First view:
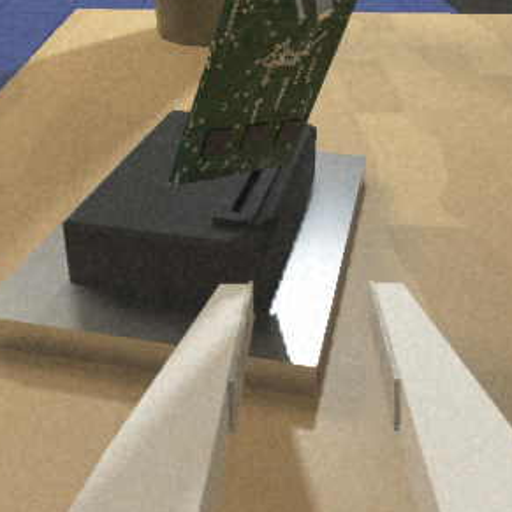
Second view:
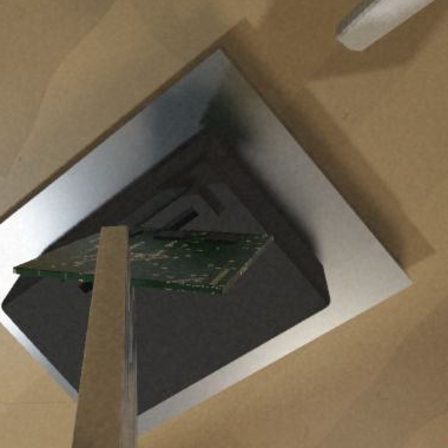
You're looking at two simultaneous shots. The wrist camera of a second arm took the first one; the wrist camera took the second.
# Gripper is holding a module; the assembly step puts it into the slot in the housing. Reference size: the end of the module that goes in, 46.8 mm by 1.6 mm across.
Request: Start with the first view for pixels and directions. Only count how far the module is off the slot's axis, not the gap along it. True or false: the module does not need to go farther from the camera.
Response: False
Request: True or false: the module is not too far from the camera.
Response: True
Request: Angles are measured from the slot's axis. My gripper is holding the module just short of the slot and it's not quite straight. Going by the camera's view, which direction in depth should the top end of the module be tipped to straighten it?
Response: Away from the camera
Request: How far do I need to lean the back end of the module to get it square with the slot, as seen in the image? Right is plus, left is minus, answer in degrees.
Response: -18°
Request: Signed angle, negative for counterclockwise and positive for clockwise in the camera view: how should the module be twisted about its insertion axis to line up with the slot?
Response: -37°
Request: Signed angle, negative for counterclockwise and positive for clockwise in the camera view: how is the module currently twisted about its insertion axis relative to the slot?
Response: 37°
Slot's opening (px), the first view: (255, 176)
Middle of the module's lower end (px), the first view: (233, 173)
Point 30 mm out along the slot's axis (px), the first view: (255, 94)
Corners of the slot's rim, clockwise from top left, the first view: (266, 145), (276, 146), (241, 212), (229, 211)
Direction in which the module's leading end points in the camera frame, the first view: [-0.34, 0.82, 0.45]
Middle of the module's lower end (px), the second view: (190, 232)
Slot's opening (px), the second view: (136, 252)
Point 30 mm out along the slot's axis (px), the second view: (119, 299)
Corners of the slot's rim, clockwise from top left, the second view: (78, 286), (191, 206), (199, 215), (85, 294)
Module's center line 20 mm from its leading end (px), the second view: (171, 244)
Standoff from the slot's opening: 13 mm
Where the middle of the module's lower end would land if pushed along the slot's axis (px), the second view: (194, 215)
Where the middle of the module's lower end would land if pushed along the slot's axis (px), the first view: (233, 209)
